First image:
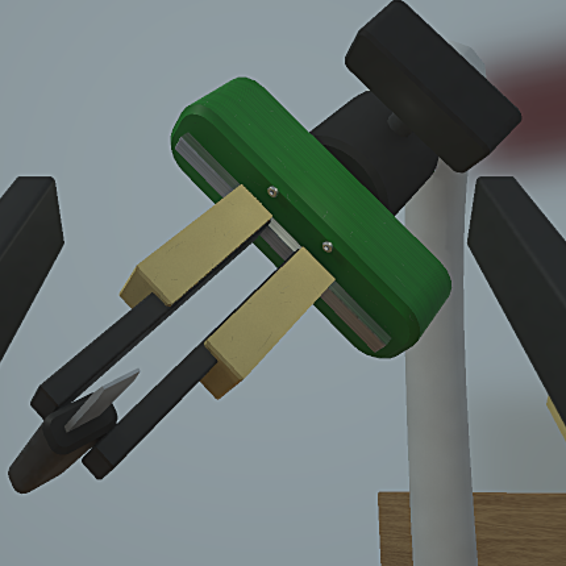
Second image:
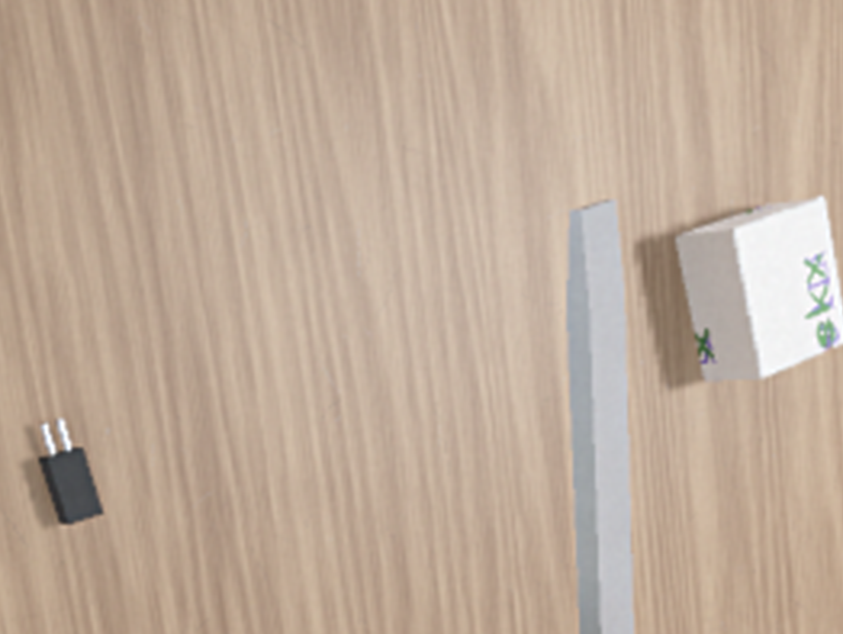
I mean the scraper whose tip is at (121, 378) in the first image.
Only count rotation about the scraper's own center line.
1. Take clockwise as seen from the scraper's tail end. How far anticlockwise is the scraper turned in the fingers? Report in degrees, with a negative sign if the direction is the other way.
15
